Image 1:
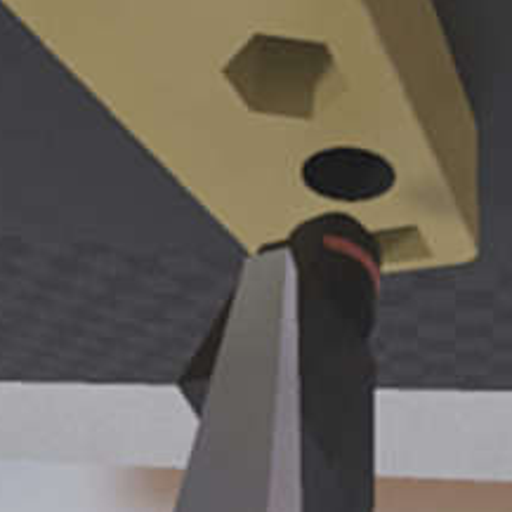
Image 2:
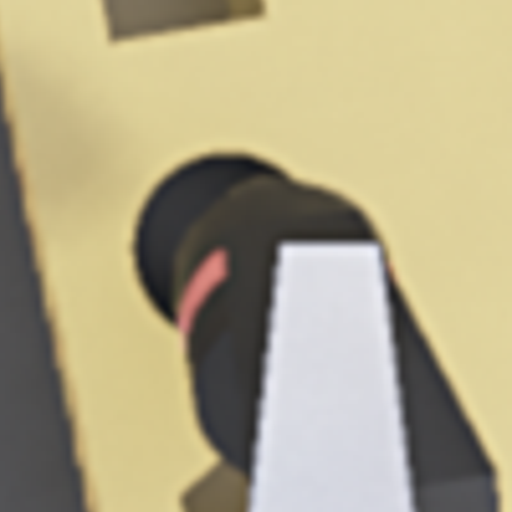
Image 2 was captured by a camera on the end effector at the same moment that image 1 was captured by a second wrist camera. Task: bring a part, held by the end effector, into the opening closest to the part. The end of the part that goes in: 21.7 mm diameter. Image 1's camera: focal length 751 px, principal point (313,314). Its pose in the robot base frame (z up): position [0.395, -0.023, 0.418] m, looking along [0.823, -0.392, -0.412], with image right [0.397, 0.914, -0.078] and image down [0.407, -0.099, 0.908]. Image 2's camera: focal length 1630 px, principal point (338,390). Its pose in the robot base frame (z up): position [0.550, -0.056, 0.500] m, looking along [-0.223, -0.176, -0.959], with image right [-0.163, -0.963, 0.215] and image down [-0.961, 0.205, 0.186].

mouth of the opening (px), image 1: (347,175)
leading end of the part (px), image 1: (337,236)
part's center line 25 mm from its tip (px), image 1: (321,305)
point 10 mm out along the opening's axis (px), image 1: (345,213)
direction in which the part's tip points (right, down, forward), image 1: [0.15, -0.63, 0.76]
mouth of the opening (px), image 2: (228,248)
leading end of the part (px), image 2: (270,231)
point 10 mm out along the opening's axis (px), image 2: (243,258)
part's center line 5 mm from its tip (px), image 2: (276,256)
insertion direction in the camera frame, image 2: [-0.22, -0.19, 0.96]
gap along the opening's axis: 13.9 mm
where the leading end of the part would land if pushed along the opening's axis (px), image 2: (248,220)
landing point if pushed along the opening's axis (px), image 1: (341,184)

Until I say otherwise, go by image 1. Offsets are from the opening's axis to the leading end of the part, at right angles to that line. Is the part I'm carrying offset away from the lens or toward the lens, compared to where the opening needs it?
It's offset away from the lens.

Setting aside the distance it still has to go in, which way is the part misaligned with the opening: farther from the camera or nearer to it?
Farther

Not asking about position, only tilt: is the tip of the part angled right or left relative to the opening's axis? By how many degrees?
5° right

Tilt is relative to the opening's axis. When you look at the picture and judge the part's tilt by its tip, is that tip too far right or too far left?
The tip is too far right.

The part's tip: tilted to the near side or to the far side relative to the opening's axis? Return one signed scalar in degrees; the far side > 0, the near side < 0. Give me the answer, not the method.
26

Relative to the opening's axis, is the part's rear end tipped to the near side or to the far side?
near side

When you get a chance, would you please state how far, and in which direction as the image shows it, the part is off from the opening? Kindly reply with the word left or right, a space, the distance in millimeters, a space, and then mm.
left 1.4 mm

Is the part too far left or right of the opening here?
left
